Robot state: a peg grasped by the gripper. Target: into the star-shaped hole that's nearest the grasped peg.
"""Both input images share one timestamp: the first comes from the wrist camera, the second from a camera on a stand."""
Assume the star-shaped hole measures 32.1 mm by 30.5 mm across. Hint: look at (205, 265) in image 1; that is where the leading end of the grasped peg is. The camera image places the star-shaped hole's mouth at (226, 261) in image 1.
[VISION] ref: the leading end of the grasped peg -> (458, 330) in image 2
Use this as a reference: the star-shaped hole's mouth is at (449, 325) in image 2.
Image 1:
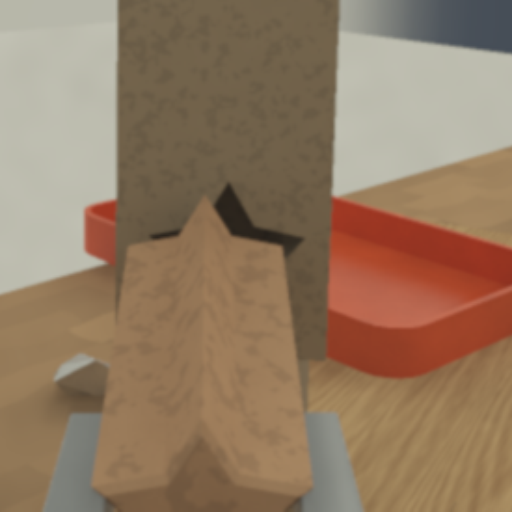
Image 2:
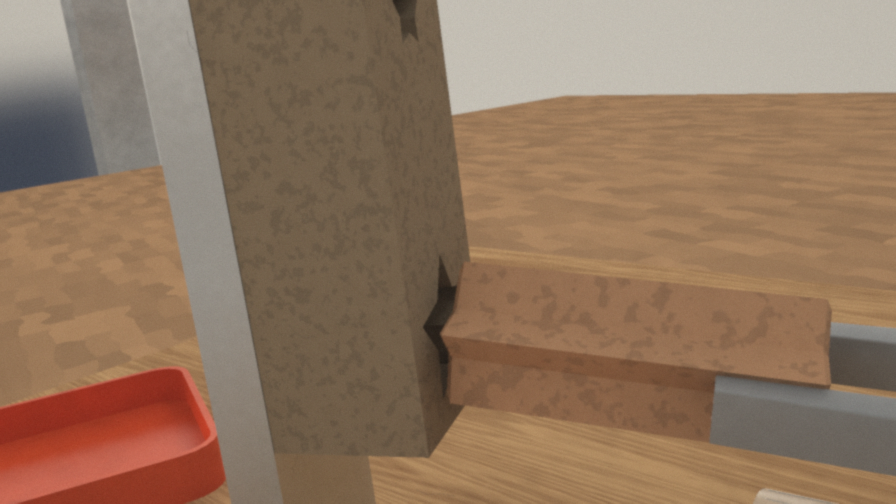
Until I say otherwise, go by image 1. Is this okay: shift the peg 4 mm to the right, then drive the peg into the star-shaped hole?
Not yet. Tilt the peg's back end 8° nearer to the camera, pivoting on its tip. Then make that move, and slide it straight in.
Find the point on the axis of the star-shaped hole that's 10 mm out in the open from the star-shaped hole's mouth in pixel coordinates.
(227, 278)
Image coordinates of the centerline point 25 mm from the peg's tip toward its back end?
(204, 331)
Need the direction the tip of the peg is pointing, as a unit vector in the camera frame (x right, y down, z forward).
[0.01, -0.31, 0.95]
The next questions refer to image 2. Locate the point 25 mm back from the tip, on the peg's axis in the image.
(571, 344)
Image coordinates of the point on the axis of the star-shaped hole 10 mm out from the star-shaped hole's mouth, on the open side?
(491, 324)
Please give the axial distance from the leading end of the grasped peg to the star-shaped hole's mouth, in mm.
4
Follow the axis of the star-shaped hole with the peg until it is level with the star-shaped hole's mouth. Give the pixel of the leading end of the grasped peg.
(442, 330)
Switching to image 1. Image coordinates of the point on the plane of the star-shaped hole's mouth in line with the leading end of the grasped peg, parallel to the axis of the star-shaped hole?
(205, 259)
